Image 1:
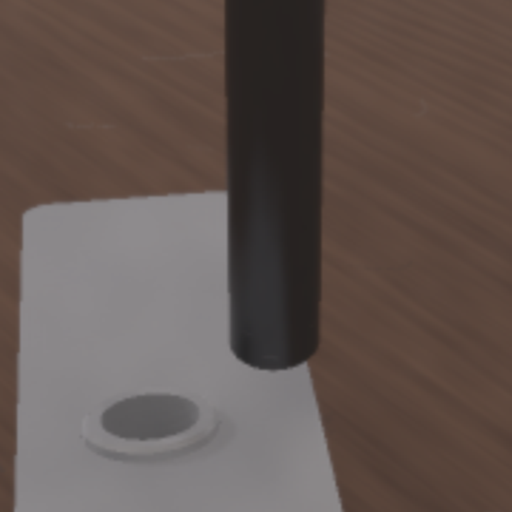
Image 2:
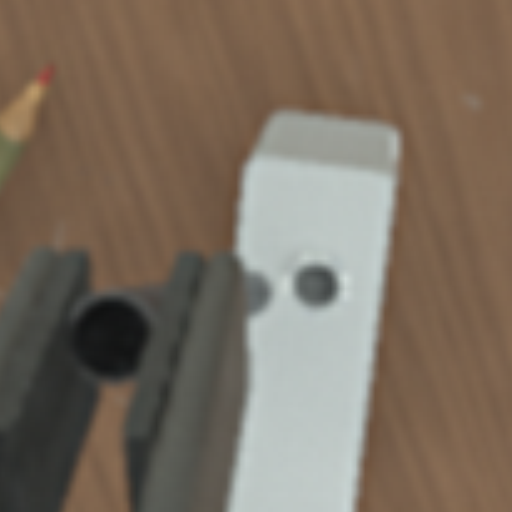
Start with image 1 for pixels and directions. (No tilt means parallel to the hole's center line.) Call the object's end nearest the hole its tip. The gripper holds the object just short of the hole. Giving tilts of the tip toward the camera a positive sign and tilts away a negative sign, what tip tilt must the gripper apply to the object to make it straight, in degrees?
+17°
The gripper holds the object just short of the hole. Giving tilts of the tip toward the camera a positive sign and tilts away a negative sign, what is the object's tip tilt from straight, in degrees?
-17°
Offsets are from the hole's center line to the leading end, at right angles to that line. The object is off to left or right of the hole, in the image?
Right
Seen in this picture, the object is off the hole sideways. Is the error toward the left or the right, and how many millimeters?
Toward the right, 10.8 mm
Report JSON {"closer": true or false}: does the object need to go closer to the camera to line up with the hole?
{"closer": true}
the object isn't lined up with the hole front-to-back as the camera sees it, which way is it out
back, away from the camera
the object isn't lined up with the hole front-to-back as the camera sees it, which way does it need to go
forward, toward the camera
